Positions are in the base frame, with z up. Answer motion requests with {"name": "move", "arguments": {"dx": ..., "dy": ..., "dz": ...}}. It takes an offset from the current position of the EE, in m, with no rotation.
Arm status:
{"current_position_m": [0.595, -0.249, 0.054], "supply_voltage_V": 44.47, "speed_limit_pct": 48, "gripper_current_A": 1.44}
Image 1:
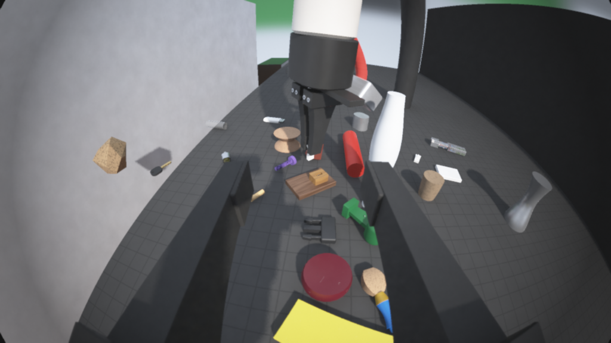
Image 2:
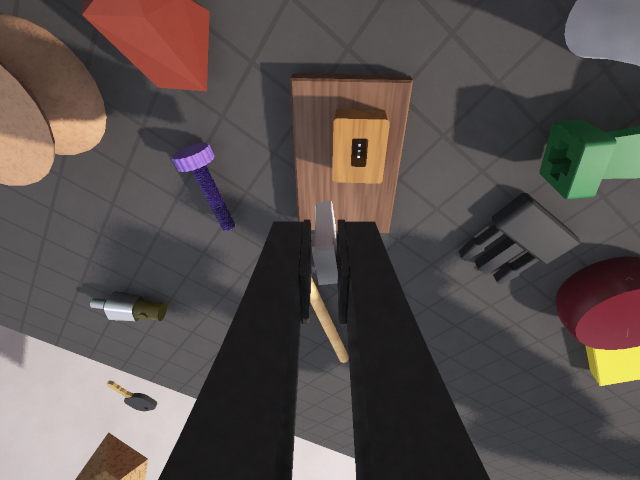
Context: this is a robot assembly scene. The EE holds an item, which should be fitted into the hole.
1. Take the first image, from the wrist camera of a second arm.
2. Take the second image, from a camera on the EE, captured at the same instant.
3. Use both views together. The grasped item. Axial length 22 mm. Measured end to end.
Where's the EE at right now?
[0.595, -0.249, 0.054]
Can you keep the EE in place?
{"name": "move", "arguments": {"dx": 0.000, "dy": 0.000, "dz": 0.000}}
